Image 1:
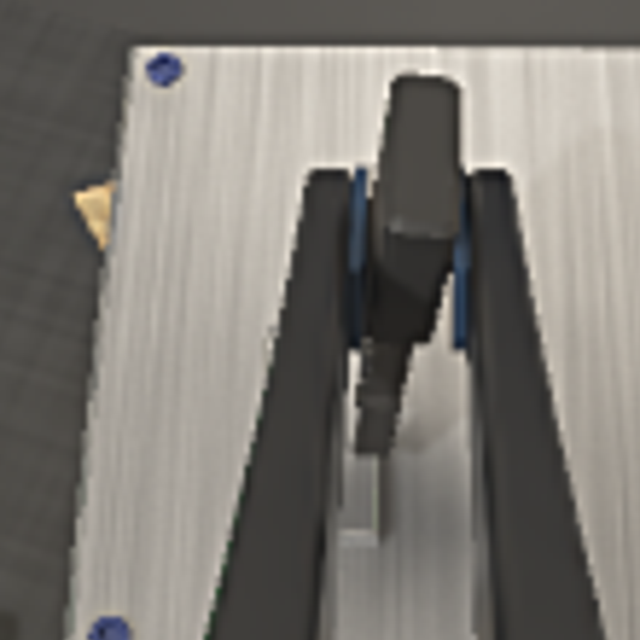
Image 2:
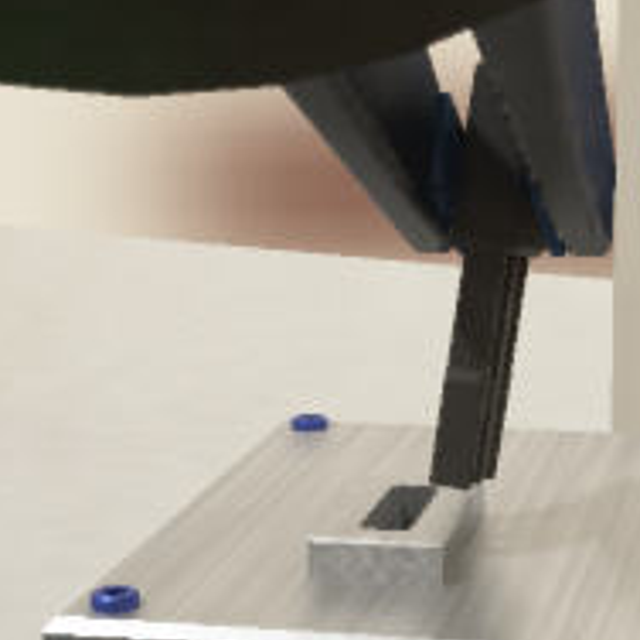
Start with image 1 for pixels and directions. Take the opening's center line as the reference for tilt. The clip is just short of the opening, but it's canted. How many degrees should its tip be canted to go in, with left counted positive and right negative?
-8°
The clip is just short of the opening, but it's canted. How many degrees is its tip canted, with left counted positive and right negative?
+8°
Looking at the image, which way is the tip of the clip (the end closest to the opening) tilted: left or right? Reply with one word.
left
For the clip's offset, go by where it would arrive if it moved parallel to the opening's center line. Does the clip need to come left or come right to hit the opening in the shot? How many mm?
Left, 6.4 mm
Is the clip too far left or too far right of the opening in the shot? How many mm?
Right, 6.4 mm
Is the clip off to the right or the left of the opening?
It's off to the right.
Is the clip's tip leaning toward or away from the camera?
It's leaning toward the camera.
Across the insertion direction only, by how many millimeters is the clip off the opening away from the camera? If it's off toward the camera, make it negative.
+1.7 mm
